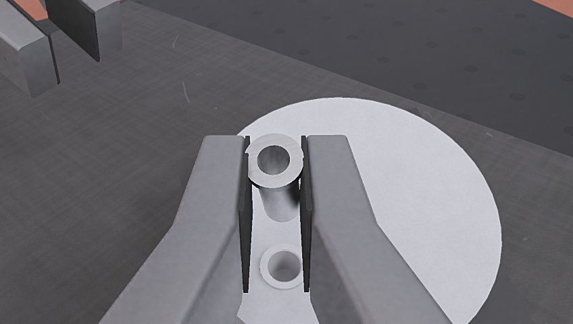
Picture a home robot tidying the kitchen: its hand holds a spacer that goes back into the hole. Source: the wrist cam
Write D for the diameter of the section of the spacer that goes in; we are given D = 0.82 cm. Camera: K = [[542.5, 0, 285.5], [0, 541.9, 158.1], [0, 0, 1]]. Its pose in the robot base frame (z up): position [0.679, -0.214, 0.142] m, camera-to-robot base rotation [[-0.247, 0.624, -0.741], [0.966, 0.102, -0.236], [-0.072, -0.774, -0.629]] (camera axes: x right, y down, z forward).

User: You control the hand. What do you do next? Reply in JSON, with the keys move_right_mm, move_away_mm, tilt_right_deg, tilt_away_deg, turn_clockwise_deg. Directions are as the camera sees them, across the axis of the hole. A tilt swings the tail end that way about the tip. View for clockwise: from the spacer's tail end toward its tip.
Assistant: {"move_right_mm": 0.4, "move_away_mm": -2.7, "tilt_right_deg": 4, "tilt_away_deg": 8, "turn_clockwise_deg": 0}
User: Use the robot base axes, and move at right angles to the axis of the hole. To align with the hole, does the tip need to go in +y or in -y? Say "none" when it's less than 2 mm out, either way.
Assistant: none
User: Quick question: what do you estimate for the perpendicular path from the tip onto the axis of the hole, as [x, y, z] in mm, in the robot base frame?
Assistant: [2.4, 1.0, -0.8]
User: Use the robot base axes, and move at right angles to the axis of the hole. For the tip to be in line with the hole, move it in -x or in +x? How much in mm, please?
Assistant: +x, 2.4 mm
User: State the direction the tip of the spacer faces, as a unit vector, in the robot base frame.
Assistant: [-0.40, -0.10, -0.91]
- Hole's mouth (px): (284, 265)
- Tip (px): (282, 204)
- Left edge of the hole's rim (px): (267, 265)
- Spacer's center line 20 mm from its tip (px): (274, 164)
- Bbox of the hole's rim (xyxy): [267, 250, 300, 281]
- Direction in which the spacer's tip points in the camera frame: [0.07, 0.44, 0.89]
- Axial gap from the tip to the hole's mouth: 26.1 mm
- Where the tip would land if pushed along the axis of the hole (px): (282, 255)
